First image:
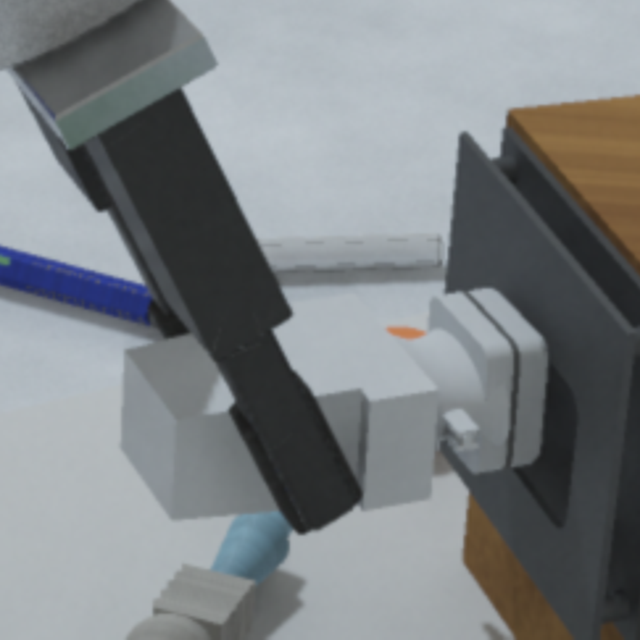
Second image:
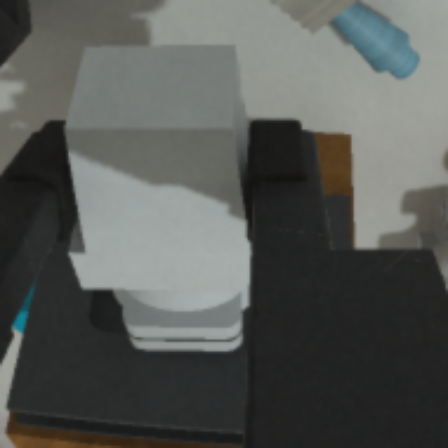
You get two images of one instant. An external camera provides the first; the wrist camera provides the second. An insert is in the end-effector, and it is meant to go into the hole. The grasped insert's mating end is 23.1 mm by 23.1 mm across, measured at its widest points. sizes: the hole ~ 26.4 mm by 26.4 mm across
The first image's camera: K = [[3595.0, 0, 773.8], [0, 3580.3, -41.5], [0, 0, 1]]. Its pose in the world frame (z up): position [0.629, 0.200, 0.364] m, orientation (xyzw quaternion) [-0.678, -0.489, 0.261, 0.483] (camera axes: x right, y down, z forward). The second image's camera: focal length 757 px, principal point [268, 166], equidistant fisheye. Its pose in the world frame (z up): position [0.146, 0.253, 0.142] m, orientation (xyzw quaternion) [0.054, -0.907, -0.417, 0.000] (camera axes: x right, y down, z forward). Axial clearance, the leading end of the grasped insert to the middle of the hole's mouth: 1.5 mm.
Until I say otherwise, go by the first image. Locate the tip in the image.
[515, 374]
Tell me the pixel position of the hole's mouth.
[540, 428]
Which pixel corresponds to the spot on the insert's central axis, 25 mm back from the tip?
[374, 397]
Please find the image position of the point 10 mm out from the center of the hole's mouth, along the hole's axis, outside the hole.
[483, 437]
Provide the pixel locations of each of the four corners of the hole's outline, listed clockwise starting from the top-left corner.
[516, 319], [580, 400], [564, 540], [502, 455]
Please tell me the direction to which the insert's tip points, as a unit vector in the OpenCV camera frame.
[0.87, -0.09, 0.48]
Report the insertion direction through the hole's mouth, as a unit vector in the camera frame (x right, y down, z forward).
[0.89, -0.08, 0.45]
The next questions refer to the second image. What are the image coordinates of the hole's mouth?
[154, 282]
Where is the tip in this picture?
[188, 304]
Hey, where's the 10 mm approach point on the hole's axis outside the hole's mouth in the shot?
[149, 257]
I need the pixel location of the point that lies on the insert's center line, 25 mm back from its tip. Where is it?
[177, 235]
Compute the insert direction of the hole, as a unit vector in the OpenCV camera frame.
[-0.04, 0.65, 0.76]
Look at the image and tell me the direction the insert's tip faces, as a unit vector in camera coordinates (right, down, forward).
[0.00, 0.65, 0.76]
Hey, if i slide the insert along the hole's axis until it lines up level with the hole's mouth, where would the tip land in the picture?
[189, 307]
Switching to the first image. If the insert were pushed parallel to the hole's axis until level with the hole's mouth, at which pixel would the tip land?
[524, 373]
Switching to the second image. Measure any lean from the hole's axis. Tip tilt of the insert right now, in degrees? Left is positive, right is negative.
-2.1°
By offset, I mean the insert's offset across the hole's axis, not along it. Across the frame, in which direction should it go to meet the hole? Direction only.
left
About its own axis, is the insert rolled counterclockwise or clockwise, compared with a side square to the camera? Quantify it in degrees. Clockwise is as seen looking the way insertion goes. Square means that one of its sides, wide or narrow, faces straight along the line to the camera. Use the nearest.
11.8° clockwise
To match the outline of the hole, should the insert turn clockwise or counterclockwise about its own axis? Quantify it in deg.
2.6° clockwise
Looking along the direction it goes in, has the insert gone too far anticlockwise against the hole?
Yes
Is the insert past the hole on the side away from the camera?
No
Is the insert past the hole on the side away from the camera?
No
